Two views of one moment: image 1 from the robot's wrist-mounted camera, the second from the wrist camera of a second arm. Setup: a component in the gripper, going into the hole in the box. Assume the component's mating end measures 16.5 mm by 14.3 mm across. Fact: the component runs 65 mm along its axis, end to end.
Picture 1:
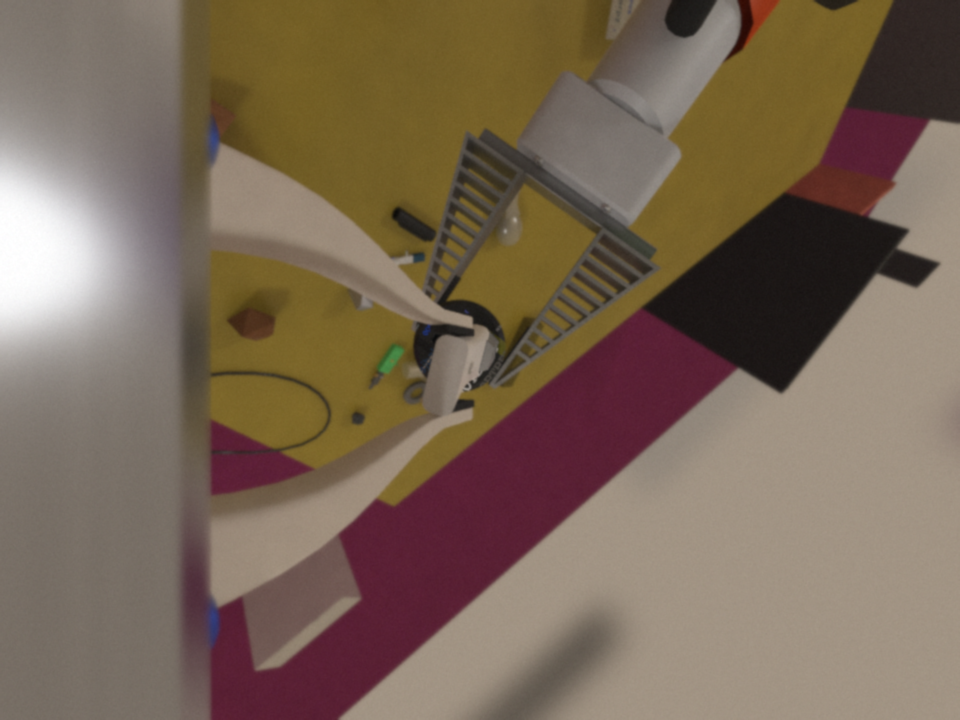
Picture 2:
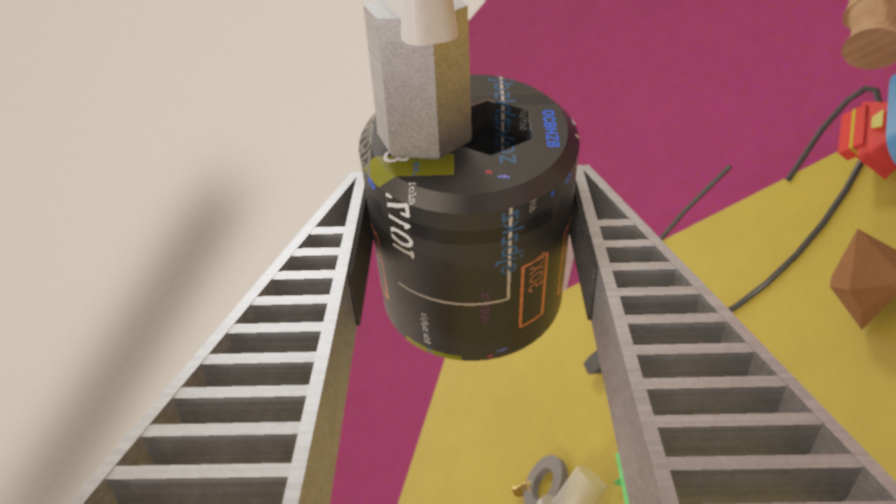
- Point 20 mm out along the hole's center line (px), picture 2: [488, 22]
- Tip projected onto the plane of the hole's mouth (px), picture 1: [480, 346]
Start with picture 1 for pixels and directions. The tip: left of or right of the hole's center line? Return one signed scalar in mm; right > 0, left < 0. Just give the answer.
+12.5
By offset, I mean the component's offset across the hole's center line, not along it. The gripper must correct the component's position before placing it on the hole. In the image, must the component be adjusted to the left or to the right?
To the left
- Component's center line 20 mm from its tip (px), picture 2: [416, 23]
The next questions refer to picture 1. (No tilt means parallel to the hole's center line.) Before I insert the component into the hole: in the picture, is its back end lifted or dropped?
Dropped
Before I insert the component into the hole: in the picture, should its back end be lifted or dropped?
Lifted
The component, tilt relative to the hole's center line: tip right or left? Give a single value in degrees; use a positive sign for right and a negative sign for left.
+6
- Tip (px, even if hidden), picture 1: [480, 346]
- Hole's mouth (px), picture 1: [450, 341]
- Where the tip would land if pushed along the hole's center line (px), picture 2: [424, 147]
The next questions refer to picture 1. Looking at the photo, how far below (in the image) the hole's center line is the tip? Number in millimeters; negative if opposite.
+2.0
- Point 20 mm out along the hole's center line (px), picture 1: [445, 338]
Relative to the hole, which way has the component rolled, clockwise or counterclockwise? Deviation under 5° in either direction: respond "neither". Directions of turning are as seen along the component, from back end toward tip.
Counterclockwise
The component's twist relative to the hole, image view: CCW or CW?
CCW
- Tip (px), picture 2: [424, 139]
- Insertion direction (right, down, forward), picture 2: [0.04, 0.69, 0.72]
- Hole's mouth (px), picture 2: [488, 125]
